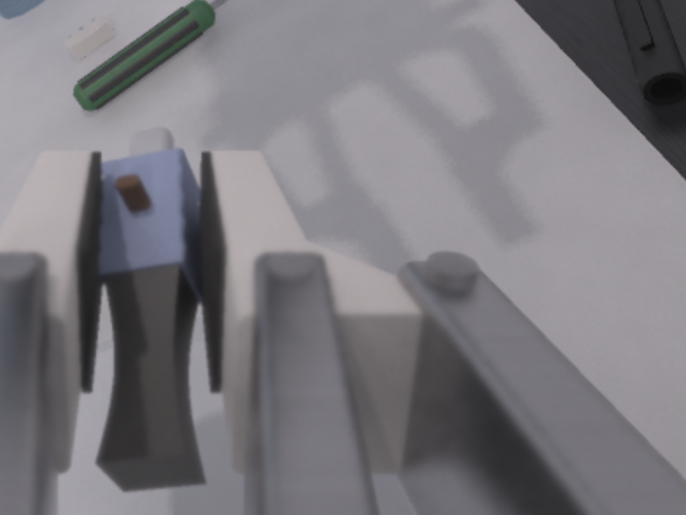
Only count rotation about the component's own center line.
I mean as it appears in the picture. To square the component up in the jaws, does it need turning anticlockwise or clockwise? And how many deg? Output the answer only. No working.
clockwise, 17°
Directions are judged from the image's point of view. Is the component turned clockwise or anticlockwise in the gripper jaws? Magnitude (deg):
anticlockwise, 17°
